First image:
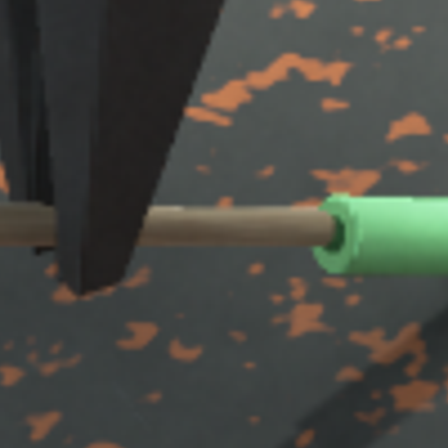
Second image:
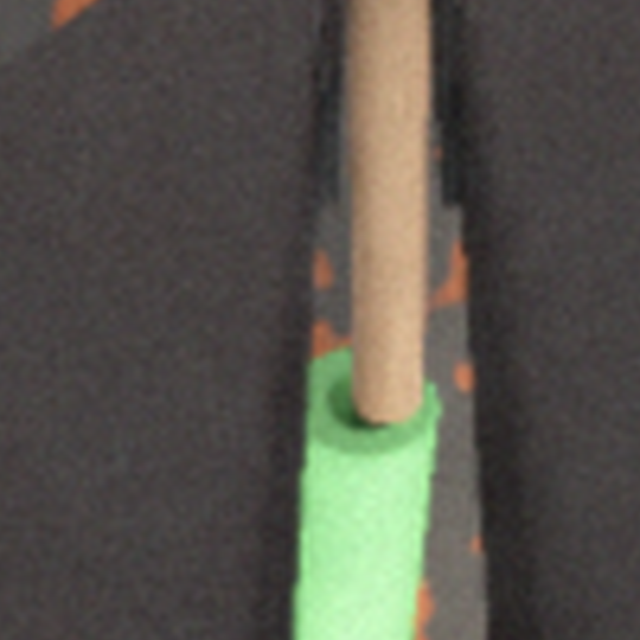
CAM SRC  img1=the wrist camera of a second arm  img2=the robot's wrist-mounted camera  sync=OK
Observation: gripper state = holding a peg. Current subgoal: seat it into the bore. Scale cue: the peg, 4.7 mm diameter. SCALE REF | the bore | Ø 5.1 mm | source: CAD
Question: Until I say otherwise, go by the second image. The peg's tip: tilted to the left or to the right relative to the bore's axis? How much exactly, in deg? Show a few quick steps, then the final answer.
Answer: Tip at [387, 397]
30 mm back along its center line: [388, 67]
If it were straight, that would be at [420, 57]
The difference has a component of 31.3 px to the left
At about 16.6 px/mm, that's 31.3 / 16.6 = 1.9 mm
Its back end leans asin(1.9 / 30) = 4° that way, so its tip points to the right
Answer: 4 degrees right

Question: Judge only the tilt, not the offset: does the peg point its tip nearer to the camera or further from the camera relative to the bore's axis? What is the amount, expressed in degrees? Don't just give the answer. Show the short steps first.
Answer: If it were straight, the peg would be seen about 40° from end-on
It's seen about 38° from end-on
Its back end leans 40 - 38 = 2° nearer to the camera, so its tip points further from the camera
Answer: 2 degrees further
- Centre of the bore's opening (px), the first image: [332, 234]
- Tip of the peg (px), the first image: [324, 228]
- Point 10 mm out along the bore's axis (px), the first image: [269, 233]
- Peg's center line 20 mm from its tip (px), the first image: [201, 227]
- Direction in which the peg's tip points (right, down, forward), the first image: [0.68, -0.07, 0.73]
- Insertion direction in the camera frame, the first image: [0.73, -0.05, 0.68]
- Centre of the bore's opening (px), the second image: [364, 400]
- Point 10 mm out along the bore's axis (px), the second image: [373, 295]
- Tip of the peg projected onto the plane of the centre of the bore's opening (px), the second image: [387, 400]
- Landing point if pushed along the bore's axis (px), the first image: [326, 228]
